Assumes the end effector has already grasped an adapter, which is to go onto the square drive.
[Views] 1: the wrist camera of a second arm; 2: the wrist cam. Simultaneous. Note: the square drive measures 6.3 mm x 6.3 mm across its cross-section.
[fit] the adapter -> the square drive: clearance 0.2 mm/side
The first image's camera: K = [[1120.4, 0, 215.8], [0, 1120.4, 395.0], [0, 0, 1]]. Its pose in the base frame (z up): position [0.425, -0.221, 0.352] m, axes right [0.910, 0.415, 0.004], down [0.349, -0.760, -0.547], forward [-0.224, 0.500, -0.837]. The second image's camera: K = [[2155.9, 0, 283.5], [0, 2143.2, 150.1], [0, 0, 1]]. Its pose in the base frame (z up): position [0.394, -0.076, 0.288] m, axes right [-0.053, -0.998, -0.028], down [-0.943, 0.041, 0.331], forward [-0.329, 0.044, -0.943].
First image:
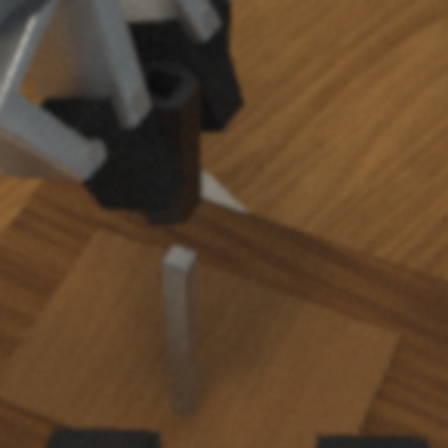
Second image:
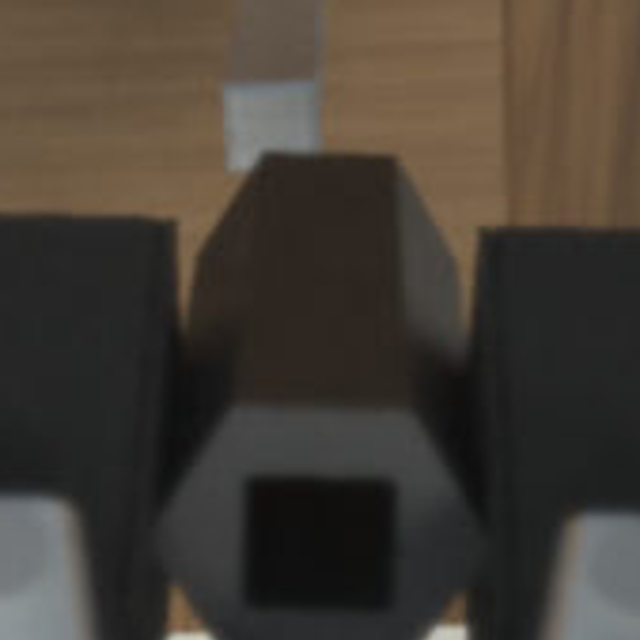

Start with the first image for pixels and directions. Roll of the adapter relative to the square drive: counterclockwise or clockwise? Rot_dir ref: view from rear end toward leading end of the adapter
clockwise
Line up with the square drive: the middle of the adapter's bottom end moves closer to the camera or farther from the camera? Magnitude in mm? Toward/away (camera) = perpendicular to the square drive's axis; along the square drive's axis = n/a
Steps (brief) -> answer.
The first image: leading end at (167, 203), square drive at (179, 257)
The second image: leading end at (326, 256), square drive at (271, 129)
Let g be the gap along the axis, d the offset away from the first image's camera, and s the offset to the right in the first image
s ≈ -2.3 mm
In the first image it looks 11.7 mm out along the axis: 0.65 g + 0.76 d + 0.01 s = 11.7
In the second image it looks 4.0 mm across the axis (right is positive): -0.81 d - 0.59 s = 4.0
Solving: g = 21.9 mm, d = -3.3 mm
Answer: 3.3 mm farther
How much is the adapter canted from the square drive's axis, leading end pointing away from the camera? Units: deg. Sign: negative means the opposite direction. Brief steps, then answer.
Leading end at (167, 203)
30 mm back along its center line: (161, 95)
If it were straight, that would be at (162, 96)
The difference has a component of 0.2 px farther from the camera
At about 3.56 px/mm, that's 0.2 / 3.56 = 0.1 mm
Its rear end leans asin(0.1 / 30) = 0° that way
Answer: 0
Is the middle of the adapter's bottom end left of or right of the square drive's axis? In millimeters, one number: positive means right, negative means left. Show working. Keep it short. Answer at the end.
Leading end at (167, 203), square drive at (179, 257)
Gap along the axis ≈ 21.9 mm
Pushed straight on, it lands at (170, 268)
Its miss has a component of 9.8 px left
Scale that way ≈ 4.29 px/mm
Offset = 9.8 / 4.29 = 2.3 mm
Answer: -2.3
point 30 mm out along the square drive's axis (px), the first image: (176, 164)
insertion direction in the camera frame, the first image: [0.00, 0.55, 0.84]
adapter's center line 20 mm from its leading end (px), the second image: (322, 411)
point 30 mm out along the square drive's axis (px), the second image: (252, 306)
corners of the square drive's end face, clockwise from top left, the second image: (229, 93), (308, 90), (312, 165), (234, 168)
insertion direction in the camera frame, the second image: [0.03, -0.33, 0.94]
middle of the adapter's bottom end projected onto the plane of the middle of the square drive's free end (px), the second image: (329, 134)
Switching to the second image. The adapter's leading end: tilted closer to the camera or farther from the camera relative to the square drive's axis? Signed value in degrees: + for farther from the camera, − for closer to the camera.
0
